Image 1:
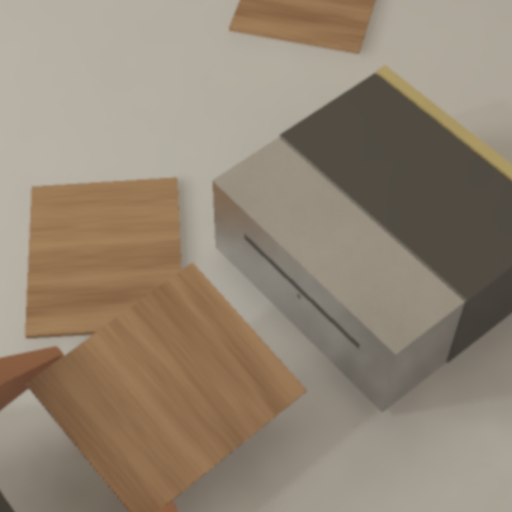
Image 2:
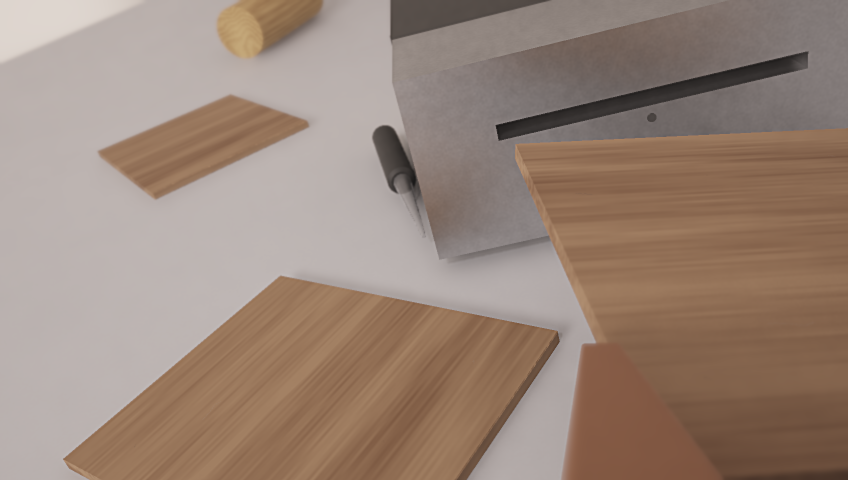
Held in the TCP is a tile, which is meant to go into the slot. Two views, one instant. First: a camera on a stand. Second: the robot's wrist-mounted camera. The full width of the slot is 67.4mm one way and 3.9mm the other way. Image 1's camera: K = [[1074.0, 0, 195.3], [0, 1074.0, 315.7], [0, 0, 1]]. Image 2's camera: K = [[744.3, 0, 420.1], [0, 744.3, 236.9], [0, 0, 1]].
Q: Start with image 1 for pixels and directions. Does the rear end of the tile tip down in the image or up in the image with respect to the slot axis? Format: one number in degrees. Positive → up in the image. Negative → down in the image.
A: -2
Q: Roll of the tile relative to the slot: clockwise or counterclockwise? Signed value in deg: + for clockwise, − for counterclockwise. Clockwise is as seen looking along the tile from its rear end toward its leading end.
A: 12
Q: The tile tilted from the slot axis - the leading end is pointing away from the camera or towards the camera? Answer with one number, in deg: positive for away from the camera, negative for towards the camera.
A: 0
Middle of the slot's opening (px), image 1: [299, 289]
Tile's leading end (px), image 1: [248, 326]
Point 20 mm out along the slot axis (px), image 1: [260, 317]
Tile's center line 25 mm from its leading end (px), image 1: [198, 364]
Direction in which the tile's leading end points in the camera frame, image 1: [0.76, -0.57, 0.31]
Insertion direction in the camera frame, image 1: [0.78, -0.54, 0.30]
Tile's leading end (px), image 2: [691, 142]
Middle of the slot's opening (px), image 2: [649, 97]
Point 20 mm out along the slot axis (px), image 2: [680, 131]
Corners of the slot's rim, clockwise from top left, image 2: [495, 125], [808, 50], [807, 68], [498, 140]
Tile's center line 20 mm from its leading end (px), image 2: [738, 189]
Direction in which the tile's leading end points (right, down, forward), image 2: [-0.07, -0.49, 0.87]
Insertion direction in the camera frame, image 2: [-0.03, -0.49, 0.87]
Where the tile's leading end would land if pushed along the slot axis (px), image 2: [650, 96]
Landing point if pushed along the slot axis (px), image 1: [299, 289]
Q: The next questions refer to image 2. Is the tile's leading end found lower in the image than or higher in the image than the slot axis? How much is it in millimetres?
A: 0.1 mm higher
